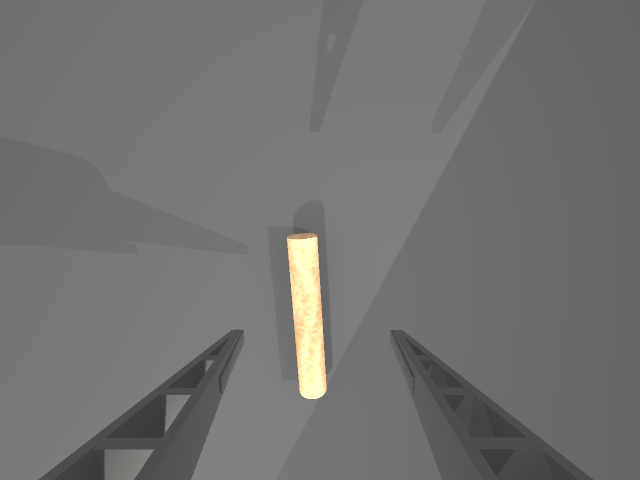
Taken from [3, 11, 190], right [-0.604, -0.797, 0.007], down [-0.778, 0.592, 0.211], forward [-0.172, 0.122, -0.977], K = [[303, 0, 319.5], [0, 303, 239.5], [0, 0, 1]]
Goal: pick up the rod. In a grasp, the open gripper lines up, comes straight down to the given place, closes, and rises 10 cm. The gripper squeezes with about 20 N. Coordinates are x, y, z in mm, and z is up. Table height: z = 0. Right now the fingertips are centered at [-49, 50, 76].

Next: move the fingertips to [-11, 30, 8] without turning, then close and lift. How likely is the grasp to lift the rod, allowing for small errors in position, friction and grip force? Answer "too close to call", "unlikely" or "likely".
unlikely
